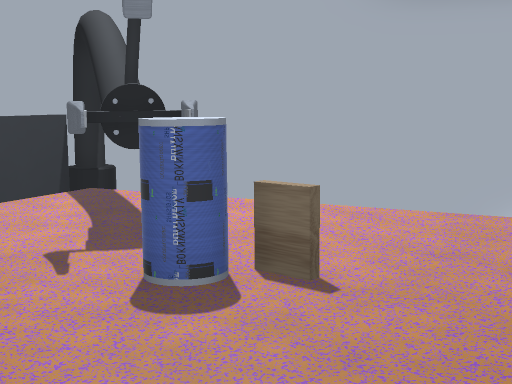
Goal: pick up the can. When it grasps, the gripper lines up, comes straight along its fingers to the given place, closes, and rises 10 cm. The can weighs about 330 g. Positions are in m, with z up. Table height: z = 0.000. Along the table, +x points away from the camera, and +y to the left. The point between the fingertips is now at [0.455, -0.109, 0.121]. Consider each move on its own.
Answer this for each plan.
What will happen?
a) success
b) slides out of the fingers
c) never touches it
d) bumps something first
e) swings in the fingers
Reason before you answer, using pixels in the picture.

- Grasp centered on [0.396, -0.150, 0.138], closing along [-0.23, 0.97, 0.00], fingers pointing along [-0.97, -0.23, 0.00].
Open fingertips: [120, 97] and [233, 96]
Their height above the table: 0.138 m
Way in: clear.
Between the pads: nothing. They close 0.009 m to the side of it.
Answer: c

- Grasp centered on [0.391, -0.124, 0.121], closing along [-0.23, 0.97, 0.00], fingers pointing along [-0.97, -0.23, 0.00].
Open fingertips: [85, 121] and [200, 119]
Their height above the table: 0.121 m
Way in: a finger hits the can at [197, 116].
Answer: d
